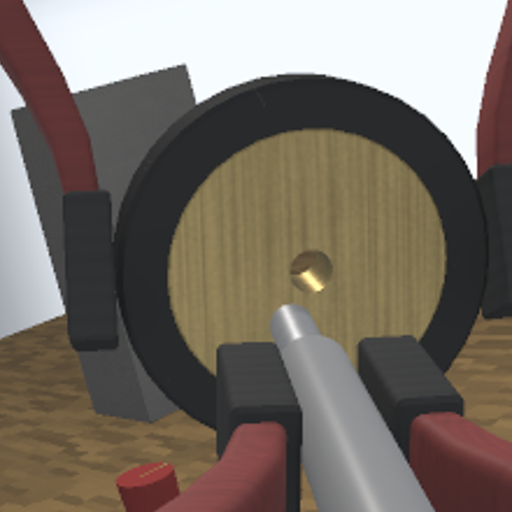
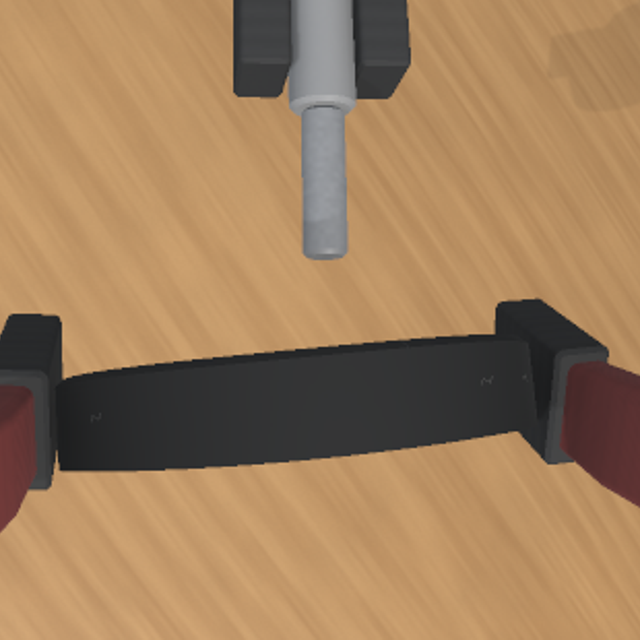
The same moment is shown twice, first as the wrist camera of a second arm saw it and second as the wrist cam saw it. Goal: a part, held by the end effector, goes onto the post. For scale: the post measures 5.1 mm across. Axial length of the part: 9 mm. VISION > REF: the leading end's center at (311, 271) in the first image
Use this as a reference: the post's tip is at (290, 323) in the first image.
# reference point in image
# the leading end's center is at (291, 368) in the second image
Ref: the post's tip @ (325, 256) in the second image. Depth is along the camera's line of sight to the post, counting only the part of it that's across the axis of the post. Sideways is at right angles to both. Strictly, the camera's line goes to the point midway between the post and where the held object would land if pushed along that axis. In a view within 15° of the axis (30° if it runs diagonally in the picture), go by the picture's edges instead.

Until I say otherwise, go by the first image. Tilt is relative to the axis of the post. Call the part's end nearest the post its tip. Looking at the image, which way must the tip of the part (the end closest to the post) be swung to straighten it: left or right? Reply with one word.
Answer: left

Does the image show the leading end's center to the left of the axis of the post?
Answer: No

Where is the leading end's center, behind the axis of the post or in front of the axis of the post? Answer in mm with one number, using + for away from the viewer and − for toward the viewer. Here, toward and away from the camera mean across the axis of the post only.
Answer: -1

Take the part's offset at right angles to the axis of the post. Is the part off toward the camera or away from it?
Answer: toward

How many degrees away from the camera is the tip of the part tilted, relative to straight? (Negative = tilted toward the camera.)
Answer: 2.7°

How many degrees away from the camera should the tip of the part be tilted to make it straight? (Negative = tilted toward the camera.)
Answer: -2.7°

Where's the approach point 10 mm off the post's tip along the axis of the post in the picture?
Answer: (281, 301)

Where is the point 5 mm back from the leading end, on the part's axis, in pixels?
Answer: (302, 262)

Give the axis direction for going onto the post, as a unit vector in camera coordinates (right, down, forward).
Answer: [0.01, 0.00, -1.00]

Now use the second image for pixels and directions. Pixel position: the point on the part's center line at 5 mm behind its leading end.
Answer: (295, 414)

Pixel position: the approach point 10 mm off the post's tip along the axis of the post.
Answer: (326, 344)

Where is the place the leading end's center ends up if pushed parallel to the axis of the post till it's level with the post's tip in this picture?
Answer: (291, 251)

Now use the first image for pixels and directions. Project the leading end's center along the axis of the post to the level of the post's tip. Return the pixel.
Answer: (326, 296)
